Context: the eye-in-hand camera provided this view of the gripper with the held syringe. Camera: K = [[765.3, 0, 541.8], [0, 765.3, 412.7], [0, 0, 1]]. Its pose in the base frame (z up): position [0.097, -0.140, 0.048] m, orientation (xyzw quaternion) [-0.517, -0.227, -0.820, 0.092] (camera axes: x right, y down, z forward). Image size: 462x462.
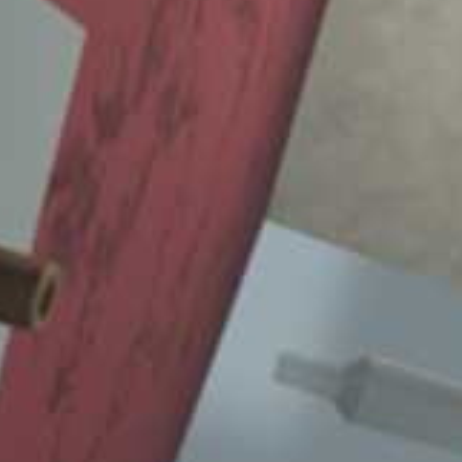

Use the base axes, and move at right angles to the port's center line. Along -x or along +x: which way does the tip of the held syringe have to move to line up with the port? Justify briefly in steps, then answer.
Move toward the bottom of the picture ≈ 0.2 mm, along [0.46, -0.89, 0.00]
Move to the far side ≈ -4.3 mm, along [0.89, 0.46, 0.00]
x: 0.2 × 0.46 + -4.3 × 0.89 = -3.7 mm
Answer: -x

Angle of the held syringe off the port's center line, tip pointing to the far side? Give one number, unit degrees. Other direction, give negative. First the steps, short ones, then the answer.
Tip at [276, 365]
20 mm back along its center line: [413, 405]
If it were straight, that would be at [413, 405]
The difference has a component of 0.0 px to the near side
At about 1.41 px/mm, that's 0.0 / 1.41 = 0.0 mm
Its back end leans asin(0.0 / 20) = 0° that way
Answer: 0

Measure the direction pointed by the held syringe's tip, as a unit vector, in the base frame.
[0.00, 0.00, -1.00]

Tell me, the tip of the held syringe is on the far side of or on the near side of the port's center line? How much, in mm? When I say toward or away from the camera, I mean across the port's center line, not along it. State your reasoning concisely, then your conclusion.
Tip at [276, 365], port at [47, 299]
Gap along the axis ≈ 27.4 mm
Pushed straight in, it lands at [56, 300]
Its miss has a component of 8.8 px to the far side
Scale that way ≈ 2.01 px/mm
Offset = 8.8 / 2.01 = 4.4 mm
Answer: 4.4 mm to the far side

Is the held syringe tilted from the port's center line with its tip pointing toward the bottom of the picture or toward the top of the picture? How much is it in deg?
0°

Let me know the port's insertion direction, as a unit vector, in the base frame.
[0.00, 0.00, -1.00]

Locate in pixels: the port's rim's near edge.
[41, 297]

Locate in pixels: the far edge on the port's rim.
[53, 300]

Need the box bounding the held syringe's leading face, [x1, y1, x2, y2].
[271, 350, 281, 379]

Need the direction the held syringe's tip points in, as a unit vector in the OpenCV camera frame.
[-0.89, -0.28, -0.36]
